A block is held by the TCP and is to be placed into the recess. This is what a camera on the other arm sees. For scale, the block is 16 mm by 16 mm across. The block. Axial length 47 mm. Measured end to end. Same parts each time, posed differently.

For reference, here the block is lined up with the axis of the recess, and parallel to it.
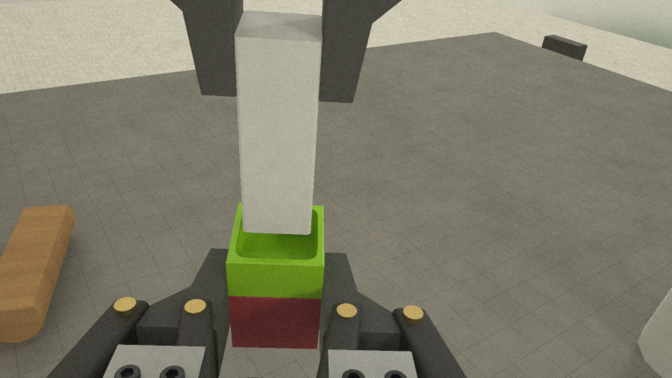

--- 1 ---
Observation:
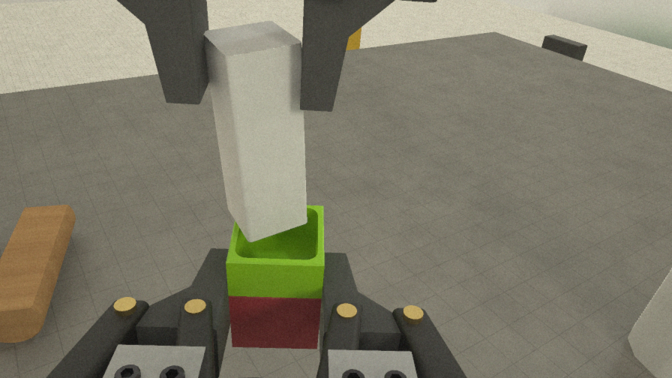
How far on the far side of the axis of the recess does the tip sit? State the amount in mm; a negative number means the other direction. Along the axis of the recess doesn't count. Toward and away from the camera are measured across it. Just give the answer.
3.9

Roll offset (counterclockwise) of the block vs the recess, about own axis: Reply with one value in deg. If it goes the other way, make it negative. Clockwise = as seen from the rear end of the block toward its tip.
28
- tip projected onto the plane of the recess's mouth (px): [266, 221]
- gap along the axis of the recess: 2.2 mm

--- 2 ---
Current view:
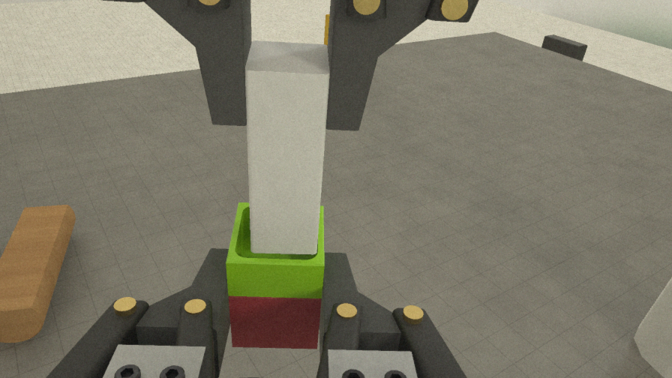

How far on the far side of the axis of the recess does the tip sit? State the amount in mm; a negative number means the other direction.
-0.5

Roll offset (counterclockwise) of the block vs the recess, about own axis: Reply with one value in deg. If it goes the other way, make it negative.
1
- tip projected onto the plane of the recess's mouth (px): [285, 232]
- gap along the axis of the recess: 0.1 mm

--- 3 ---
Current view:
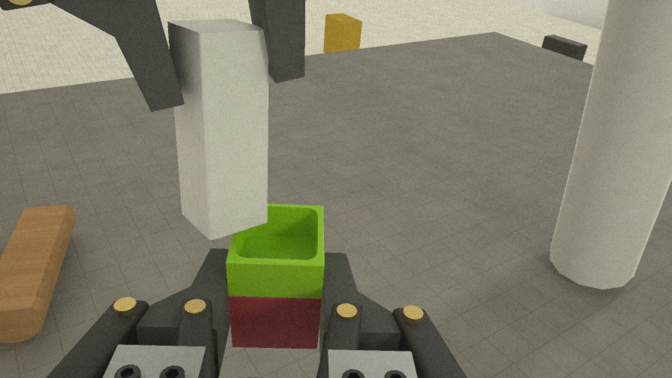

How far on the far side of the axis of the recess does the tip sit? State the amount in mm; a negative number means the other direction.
2.6
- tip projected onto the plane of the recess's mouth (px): [225, 226]
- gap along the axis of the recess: 3.1 mm

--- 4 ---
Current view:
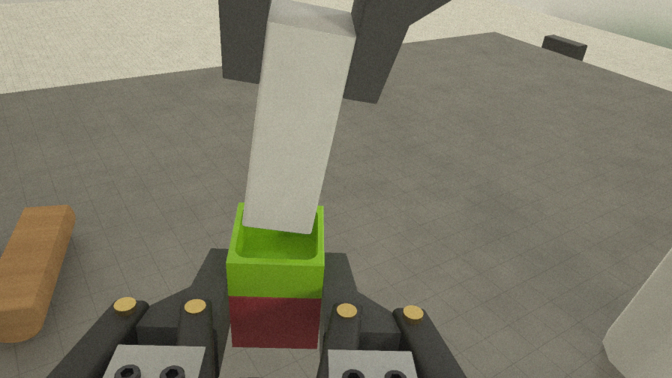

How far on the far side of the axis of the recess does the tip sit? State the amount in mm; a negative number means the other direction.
-2.4

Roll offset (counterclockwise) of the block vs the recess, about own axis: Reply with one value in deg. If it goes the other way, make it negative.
1
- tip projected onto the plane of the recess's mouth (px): [278, 237]
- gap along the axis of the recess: 9.2 mm

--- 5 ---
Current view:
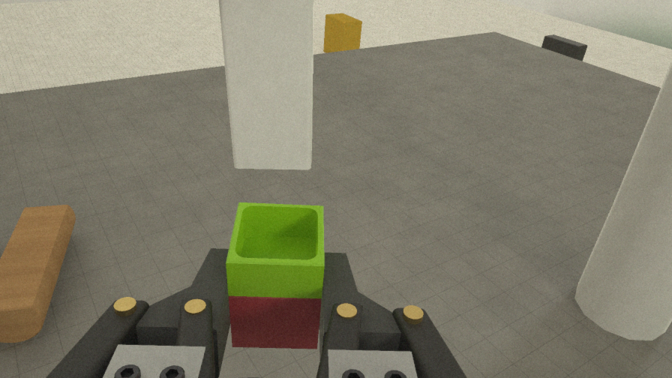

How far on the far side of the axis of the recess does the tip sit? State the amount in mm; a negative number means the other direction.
-3.0

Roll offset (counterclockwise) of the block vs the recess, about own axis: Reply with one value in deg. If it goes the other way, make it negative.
0
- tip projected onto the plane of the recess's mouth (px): [274, 239]
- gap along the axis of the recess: 26.3 mm

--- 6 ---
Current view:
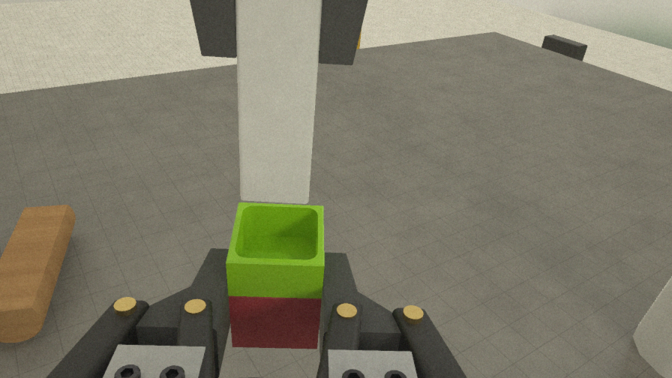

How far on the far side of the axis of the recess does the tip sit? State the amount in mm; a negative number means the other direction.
4.2

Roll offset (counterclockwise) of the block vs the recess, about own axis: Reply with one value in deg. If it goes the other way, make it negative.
0
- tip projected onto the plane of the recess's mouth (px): [276, 220]
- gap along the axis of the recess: 12.0 mm

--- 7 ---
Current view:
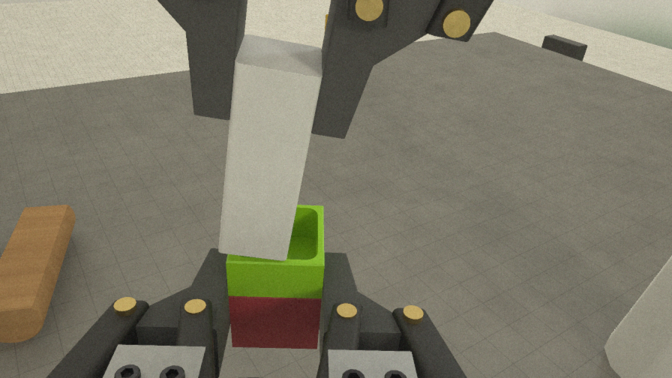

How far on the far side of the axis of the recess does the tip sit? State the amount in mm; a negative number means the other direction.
-3.4

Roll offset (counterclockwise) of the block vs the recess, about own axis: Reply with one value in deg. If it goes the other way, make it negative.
0
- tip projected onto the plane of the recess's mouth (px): [255, 240]
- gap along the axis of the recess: 1.9 mm
